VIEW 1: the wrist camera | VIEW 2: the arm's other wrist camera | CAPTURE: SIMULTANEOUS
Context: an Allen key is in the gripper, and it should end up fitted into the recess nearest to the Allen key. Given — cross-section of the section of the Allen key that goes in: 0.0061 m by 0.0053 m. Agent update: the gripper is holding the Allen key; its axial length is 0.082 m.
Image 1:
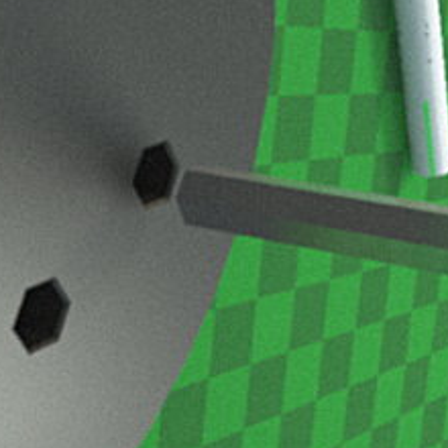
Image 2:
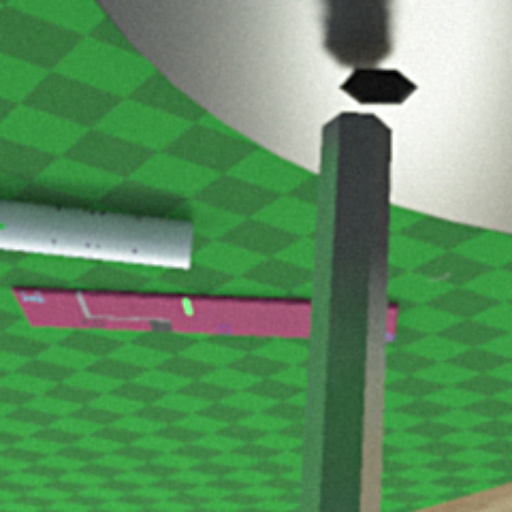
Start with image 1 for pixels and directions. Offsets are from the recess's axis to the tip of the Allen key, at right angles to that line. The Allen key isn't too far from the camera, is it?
Yes, it is.

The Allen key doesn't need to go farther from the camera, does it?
No, it doesn't.

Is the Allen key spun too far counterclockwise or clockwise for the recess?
Clockwise

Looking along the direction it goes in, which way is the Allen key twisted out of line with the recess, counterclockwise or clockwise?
It's twisted 6° clockwise out of line.

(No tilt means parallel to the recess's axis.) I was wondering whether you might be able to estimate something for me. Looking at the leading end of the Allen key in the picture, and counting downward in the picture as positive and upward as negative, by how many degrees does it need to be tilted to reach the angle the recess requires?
-2°

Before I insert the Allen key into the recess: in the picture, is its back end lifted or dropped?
Lifted

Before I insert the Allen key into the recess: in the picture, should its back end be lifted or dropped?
Dropped

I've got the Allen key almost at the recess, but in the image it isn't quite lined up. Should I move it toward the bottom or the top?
top
